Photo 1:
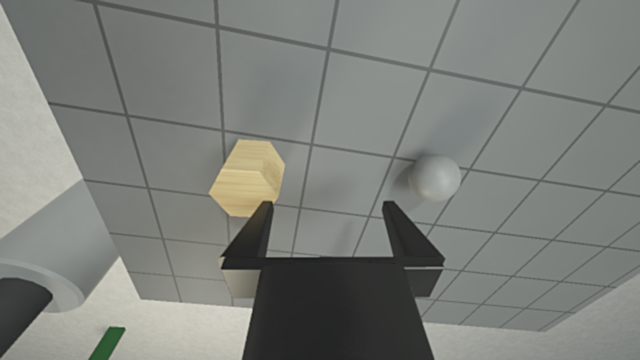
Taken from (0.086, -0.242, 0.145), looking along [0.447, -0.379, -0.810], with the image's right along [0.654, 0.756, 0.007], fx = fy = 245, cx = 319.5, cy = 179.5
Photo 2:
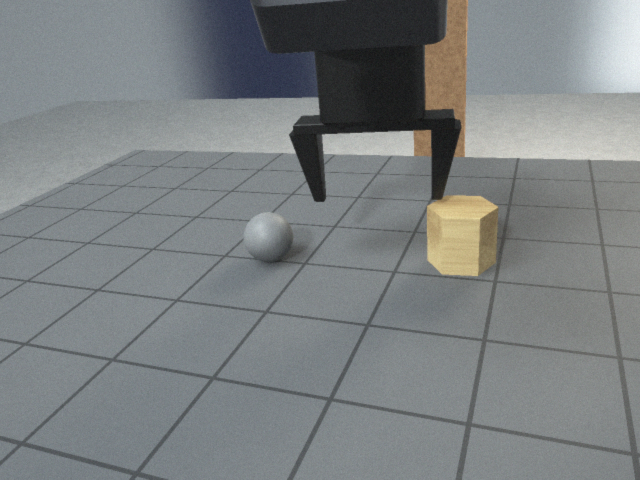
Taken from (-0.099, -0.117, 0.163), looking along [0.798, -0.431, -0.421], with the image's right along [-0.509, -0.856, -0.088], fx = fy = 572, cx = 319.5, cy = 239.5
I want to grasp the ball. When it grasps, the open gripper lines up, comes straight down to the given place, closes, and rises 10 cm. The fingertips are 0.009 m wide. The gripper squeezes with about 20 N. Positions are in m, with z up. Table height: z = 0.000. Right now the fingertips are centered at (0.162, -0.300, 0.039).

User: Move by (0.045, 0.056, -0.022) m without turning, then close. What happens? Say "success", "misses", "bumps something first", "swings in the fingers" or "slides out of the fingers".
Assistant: success

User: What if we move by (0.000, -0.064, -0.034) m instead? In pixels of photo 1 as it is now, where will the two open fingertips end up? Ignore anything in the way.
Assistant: (224, 216) and (304, 216)

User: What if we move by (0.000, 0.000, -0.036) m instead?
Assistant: (281, 171) and (371, 170)
